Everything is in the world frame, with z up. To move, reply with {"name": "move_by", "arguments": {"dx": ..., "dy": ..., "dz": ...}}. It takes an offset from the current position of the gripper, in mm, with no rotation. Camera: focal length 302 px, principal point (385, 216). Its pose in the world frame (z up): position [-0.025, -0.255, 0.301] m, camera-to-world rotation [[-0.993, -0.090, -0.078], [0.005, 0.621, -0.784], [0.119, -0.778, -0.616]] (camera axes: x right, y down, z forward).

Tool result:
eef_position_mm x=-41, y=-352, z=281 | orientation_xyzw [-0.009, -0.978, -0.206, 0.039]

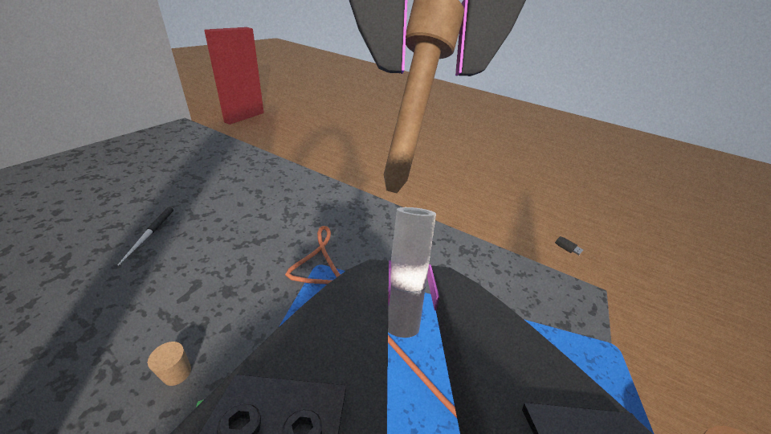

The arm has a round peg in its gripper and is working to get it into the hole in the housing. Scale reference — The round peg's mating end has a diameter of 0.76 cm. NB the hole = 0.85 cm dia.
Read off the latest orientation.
[-0.009, -0.978, -0.206, 0.039]
